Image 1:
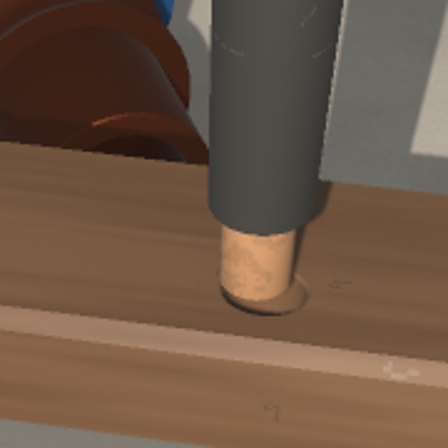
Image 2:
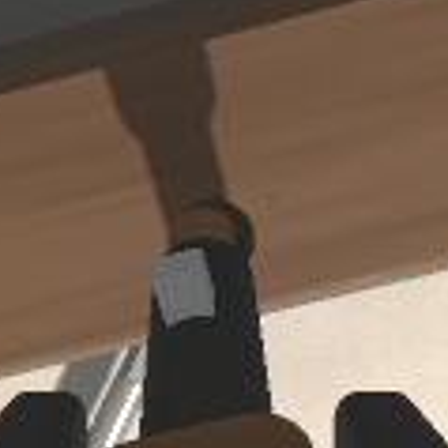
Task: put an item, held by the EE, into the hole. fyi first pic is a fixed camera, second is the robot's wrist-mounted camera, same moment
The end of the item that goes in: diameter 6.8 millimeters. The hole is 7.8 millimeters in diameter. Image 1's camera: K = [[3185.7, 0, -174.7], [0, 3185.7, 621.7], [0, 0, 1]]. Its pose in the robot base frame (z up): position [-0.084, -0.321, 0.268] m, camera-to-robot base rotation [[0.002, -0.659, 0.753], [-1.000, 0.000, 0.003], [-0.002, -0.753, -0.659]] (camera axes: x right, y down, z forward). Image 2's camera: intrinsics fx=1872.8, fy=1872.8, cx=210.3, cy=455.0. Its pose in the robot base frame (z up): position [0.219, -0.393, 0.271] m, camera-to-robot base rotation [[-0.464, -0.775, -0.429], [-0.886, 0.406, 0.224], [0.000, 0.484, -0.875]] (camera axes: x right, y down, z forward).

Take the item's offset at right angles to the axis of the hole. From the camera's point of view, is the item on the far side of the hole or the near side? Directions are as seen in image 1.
The far side
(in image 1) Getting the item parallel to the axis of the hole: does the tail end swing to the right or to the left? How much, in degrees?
1° right
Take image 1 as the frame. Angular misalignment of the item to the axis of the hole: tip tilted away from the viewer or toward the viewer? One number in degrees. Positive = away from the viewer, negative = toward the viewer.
6
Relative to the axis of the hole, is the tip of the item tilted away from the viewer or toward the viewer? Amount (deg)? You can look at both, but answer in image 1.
6° away
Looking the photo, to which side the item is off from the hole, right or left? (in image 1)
Left
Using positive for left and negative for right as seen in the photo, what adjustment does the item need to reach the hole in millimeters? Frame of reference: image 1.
-1 mm
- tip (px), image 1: (255, 277)
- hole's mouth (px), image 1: (264, 289)
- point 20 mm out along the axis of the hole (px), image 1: (285, 102)
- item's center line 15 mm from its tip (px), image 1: (265, 148)
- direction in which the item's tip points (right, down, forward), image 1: [0.04, 0.68, 0.73]
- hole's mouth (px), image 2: (214, 237)
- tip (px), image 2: (202, 237)
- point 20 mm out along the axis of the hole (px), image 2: (215, 323)
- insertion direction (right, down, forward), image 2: [0.00, -0.48, 0.88]
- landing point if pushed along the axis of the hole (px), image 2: (202, 234)
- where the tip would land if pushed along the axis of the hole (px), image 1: (254, 284)
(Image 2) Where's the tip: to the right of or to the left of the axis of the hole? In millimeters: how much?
1 mm left
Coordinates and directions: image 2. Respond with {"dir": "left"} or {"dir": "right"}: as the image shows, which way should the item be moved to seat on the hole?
{"dir": "right"}
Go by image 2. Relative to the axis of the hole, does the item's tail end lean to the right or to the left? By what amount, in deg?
1° right
